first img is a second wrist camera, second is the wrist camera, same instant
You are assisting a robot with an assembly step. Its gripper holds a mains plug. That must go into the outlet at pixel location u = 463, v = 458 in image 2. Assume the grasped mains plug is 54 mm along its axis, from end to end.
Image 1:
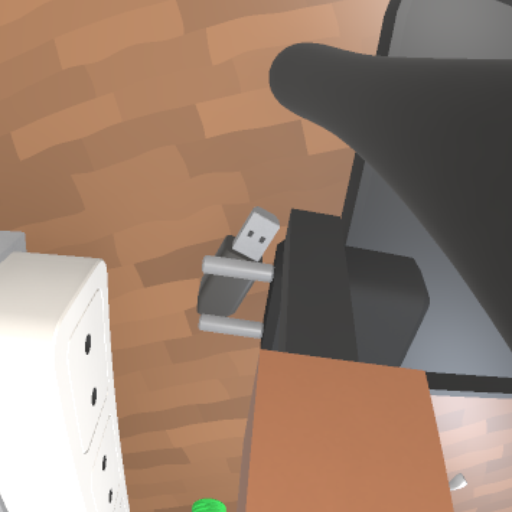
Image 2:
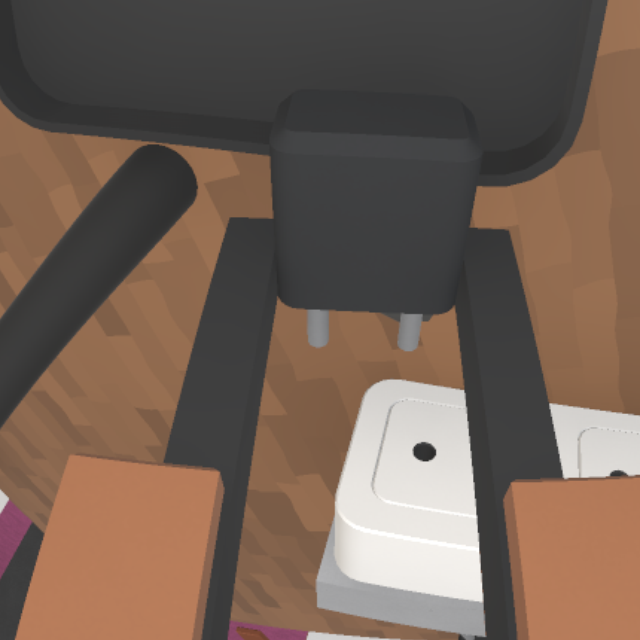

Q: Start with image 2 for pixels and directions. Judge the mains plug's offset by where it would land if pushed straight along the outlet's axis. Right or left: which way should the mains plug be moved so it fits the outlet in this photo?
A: right
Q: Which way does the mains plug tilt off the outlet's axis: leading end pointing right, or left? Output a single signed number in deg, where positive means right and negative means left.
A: -1
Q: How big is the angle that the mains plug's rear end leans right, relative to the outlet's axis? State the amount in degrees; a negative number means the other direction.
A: 1
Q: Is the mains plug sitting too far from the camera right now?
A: Yes
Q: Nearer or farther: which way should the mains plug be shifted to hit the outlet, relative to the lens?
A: Nearer
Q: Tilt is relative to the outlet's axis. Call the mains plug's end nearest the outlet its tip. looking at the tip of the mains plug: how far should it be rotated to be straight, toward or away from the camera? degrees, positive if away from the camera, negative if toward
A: -3°
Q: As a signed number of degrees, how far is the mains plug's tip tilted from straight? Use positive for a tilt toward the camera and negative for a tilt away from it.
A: -3°
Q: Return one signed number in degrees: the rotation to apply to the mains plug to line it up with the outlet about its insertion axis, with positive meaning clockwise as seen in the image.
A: 11
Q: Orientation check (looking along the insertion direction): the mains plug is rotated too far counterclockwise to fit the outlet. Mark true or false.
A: True
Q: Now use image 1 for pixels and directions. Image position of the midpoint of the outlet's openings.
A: [91, 371]
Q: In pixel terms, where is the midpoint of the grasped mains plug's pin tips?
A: [201, 294]
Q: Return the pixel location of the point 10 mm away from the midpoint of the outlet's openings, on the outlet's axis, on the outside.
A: [124, 375]
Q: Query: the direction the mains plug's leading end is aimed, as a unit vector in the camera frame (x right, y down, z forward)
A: [-0.99, -0.14, -0.09]
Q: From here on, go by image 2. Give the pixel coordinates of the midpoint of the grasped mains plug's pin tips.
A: [362, 343]
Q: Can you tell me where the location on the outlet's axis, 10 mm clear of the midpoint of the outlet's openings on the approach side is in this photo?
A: [470, 433]
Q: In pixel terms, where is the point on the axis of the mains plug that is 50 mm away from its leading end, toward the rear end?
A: [376, 134]
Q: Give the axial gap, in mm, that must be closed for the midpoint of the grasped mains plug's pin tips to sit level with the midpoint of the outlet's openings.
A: 30.0 mm
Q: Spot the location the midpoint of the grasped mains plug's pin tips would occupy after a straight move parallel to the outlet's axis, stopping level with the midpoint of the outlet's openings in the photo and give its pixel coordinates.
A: [357, 429]
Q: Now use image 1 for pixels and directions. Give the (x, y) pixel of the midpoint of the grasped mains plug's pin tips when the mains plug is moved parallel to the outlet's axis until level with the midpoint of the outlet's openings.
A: [87, 283]
